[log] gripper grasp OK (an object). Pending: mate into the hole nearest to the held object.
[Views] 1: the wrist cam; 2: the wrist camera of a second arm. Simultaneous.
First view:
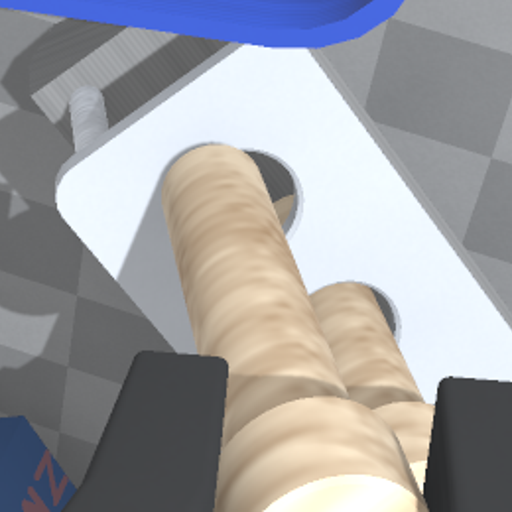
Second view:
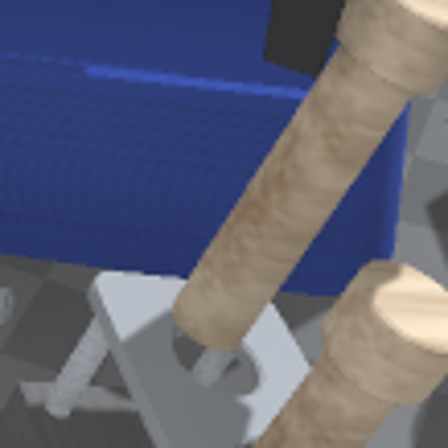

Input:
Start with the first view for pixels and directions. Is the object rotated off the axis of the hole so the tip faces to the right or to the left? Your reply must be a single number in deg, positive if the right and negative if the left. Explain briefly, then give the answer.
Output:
Tip at (212, 191)
50 mm back along its center line: (291, 440)
If it were straight, that would be at (290, 440)
The difference has a component of 0.5 px to the right
At about 10.66 px/mm, that's 0.5 / 10.66 = 0.0 mm
Its rear end leans asin(0.0 / 50) = 0° that way
=> 0
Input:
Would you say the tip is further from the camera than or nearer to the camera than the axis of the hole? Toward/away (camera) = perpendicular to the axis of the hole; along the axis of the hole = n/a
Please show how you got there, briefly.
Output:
The first view: tip at (212, 191), hole at (239, 209)
The second view: tip at (207, 321), hole at (218, 358)
Let g be the gap along the axis, d the offset away from the first view's camera, and s the offset to the right in the first view
s ≈ -2.7 mm
In the first view it looks -3.4 mm out along the axis: 0.5 g + 0.86 d + 0.01 s = -3.4
In the second view it looks 4.0 mm out along the axis: 0.82 g - 0.49 d + 0.28 s = 4.0
Solving: g = 2.6 mm, d = -5.4 mm
=> nearer
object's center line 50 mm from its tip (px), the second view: (362, 90)
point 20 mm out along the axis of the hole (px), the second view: (277, 273)
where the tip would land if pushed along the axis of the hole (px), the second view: (200, 332)
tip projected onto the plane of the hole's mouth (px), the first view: (209, 182)
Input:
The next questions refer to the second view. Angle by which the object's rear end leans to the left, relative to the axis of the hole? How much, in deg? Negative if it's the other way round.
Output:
0
